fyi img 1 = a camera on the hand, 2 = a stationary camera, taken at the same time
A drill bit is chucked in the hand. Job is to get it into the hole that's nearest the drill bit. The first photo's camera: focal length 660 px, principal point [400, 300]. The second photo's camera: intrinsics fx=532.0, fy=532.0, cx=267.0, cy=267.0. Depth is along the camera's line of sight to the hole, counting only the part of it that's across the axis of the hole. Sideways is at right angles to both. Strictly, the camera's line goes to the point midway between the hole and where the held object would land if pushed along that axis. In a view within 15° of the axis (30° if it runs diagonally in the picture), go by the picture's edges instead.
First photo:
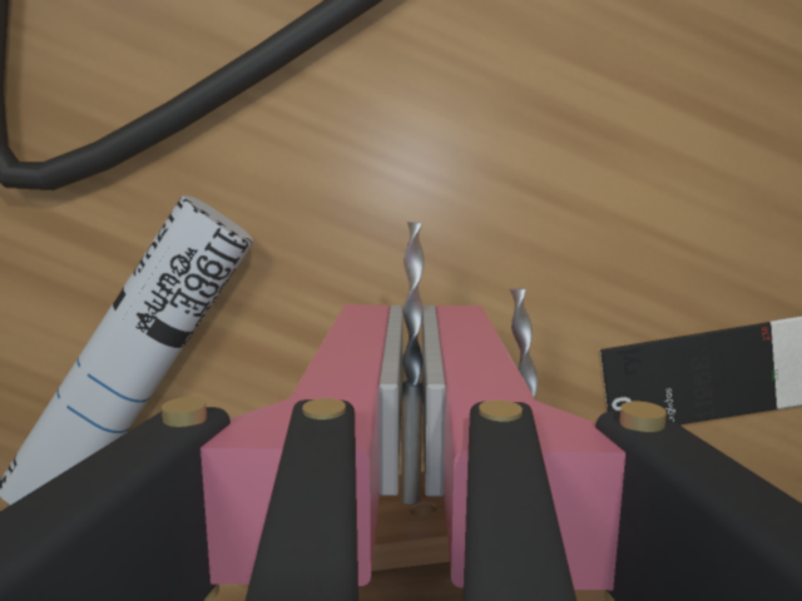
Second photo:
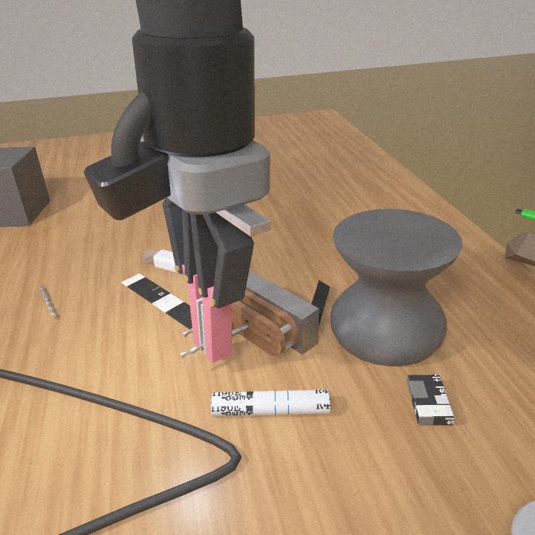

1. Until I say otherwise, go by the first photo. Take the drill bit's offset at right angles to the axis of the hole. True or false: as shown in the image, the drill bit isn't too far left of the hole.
False
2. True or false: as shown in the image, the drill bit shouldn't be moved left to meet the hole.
True
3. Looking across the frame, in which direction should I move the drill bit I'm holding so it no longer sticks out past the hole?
To the right.
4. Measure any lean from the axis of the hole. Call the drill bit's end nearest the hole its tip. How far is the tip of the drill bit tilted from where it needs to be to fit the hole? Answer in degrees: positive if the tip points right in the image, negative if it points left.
-9°
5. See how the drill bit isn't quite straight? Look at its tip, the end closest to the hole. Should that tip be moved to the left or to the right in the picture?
Right
